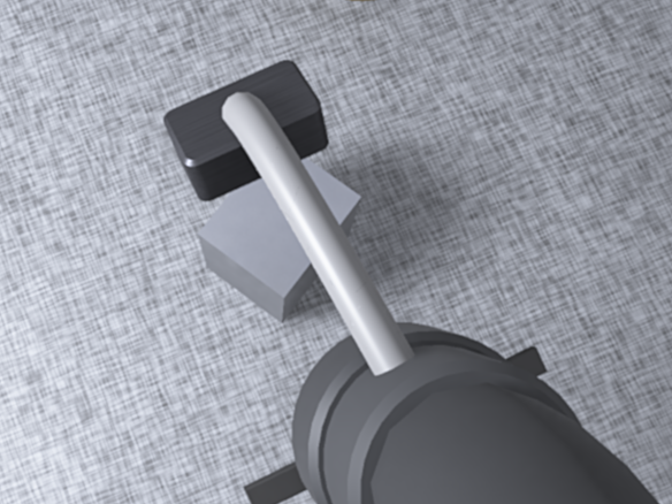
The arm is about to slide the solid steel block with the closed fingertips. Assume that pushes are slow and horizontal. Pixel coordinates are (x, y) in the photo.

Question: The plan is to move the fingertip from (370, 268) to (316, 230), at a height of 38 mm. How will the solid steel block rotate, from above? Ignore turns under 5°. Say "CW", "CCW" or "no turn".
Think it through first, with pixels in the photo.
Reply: In the photo, it goes mostly left.
The center of mass is at (278, 234).
The push's line passes above the center of mass.
Pushing left, above the center of mass, turns it counterclockwise.
Answer: CCW
